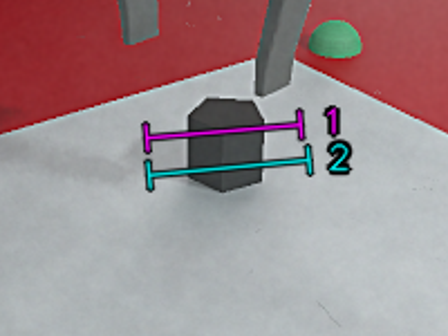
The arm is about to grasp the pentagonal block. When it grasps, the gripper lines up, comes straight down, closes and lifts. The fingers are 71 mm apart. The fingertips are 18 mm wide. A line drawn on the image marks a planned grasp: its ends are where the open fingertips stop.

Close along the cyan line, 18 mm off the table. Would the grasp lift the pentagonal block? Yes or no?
No
